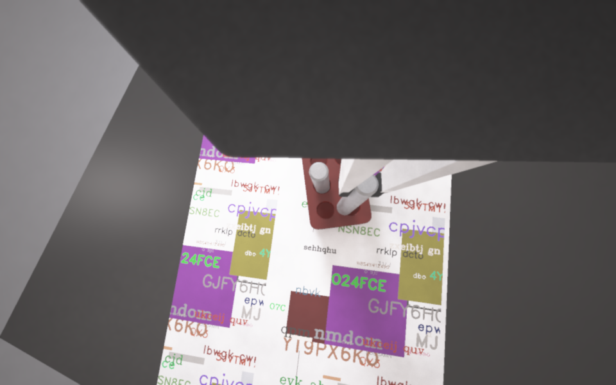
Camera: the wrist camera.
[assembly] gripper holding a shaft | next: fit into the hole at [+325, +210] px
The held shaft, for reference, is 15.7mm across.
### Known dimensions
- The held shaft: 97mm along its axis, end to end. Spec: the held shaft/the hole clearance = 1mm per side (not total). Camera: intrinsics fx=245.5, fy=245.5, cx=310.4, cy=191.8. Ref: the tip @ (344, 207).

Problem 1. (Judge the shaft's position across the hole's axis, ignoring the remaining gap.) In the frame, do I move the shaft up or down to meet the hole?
down
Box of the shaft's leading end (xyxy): [338, 201, 350, 213]
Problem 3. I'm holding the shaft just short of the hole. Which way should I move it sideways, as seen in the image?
Left.
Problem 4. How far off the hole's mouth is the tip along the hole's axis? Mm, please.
Hard to tell from nearly end-on: probably 0 to 24 mm. A look from the side would settle it.
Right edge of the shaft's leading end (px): (350, 207)
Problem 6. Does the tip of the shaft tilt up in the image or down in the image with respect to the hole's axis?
Down
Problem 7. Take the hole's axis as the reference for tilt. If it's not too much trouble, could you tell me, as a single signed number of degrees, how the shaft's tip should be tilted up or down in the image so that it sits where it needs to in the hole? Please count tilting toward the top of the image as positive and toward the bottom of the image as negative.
+4.1°
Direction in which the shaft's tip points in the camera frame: [-0.01, 0.22, 0.98]
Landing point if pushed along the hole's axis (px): (344, 207)
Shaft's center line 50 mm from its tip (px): (353, 198)
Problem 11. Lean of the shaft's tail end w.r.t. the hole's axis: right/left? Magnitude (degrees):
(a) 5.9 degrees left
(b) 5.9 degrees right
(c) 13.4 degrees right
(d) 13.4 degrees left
b
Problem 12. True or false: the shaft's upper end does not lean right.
false
